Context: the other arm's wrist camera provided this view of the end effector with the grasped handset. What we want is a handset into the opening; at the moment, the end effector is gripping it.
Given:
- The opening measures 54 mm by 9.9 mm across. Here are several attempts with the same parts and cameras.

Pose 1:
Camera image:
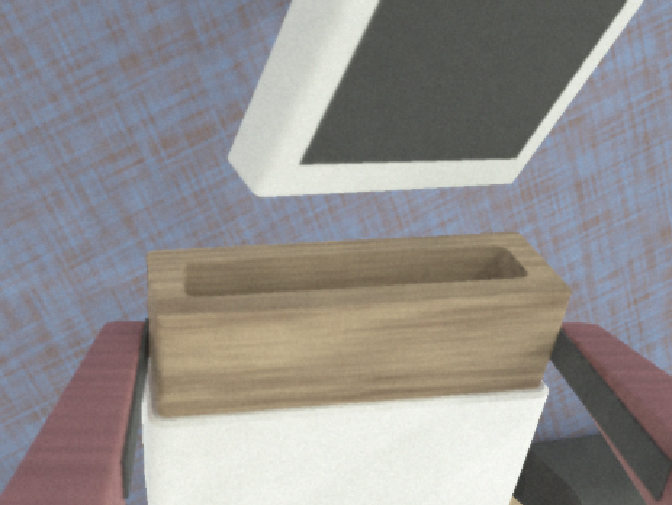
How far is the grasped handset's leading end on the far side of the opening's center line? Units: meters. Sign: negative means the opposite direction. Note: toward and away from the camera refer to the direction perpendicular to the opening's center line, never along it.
0.0049
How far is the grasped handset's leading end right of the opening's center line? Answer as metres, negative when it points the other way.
0.0021
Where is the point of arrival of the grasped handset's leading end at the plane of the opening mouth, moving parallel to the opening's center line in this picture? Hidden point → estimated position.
[370, 256]

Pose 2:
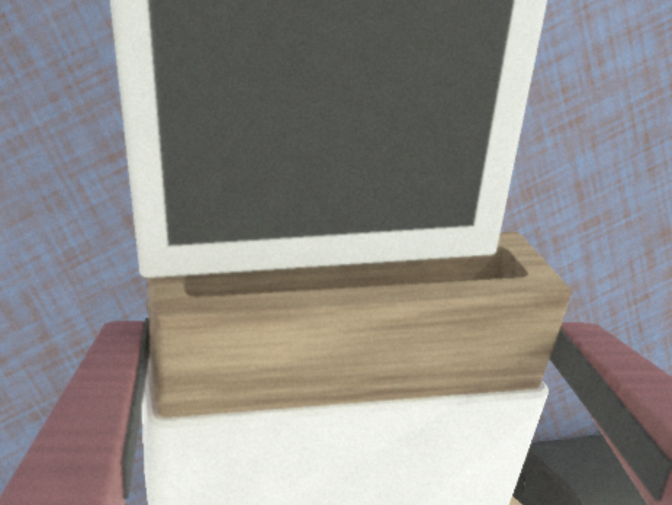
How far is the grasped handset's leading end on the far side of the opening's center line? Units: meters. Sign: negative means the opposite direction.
-0.0024
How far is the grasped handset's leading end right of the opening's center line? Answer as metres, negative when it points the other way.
-0.0063
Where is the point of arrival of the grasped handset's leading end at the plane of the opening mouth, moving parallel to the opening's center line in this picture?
[312, 273]
